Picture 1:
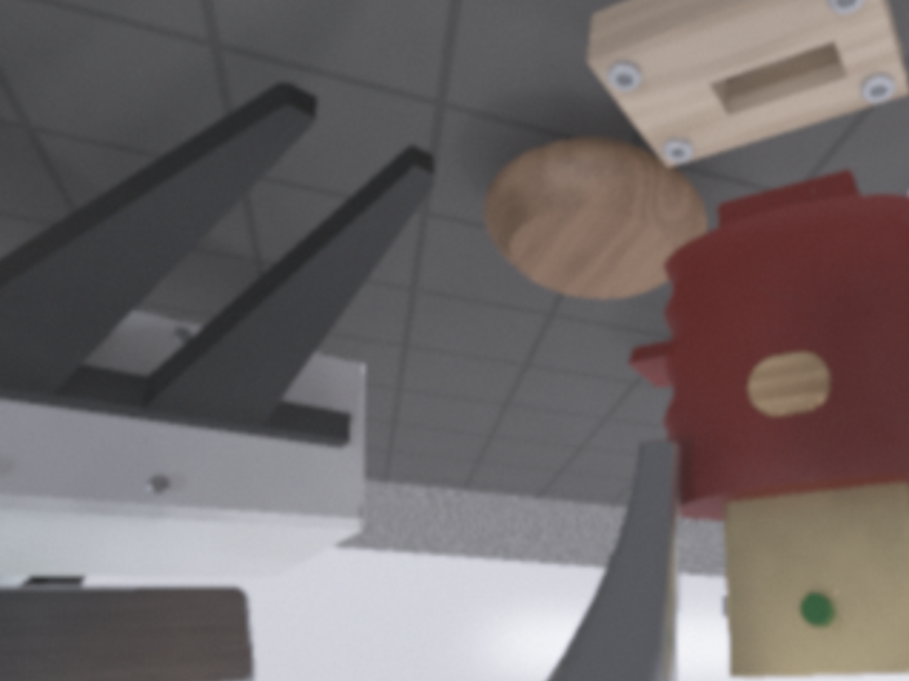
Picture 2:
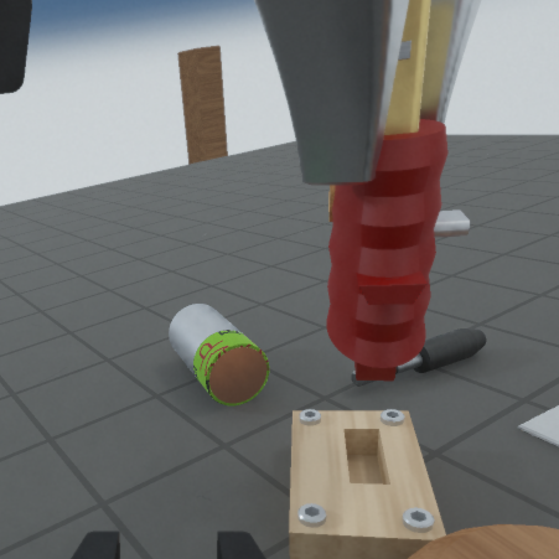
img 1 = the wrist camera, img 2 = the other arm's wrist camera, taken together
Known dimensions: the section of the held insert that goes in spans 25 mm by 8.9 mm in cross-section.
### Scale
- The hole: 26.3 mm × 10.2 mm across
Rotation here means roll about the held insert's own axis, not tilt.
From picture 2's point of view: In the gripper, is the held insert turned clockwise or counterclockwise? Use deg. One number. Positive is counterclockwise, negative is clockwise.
22

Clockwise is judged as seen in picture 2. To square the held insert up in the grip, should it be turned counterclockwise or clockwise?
clockwise

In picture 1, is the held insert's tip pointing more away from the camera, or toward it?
away
